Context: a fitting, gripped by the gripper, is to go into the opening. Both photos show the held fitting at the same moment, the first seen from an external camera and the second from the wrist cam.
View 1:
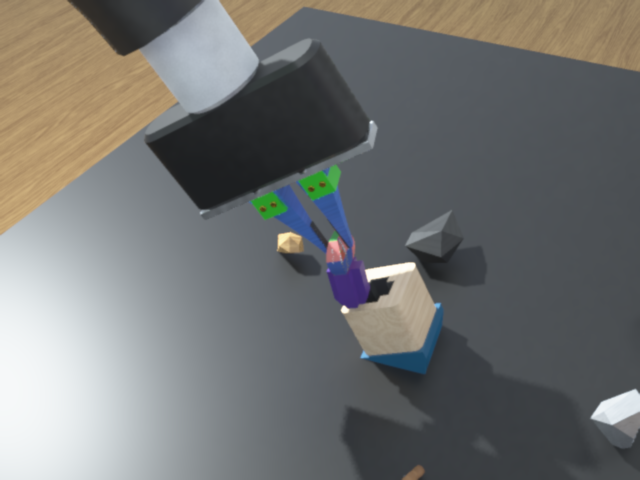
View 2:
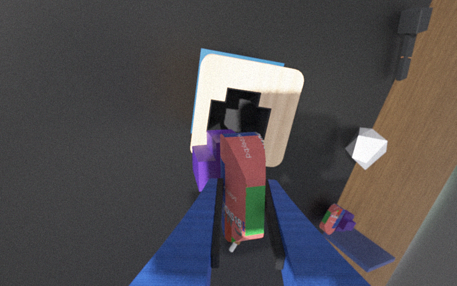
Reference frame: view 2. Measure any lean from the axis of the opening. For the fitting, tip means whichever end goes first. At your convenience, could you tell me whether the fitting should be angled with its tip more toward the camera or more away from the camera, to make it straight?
Toward
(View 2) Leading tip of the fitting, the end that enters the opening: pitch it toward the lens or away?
Toward the lens
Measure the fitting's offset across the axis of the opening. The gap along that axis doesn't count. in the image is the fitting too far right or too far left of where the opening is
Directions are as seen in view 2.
too far left
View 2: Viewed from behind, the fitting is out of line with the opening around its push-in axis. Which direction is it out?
Counterclockwise
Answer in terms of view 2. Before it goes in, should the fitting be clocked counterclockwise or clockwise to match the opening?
clockwise
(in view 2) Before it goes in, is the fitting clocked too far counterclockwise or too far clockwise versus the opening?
counterclockwise
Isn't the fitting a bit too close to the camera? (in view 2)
No
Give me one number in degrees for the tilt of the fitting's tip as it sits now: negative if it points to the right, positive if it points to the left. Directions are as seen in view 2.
+10.6°
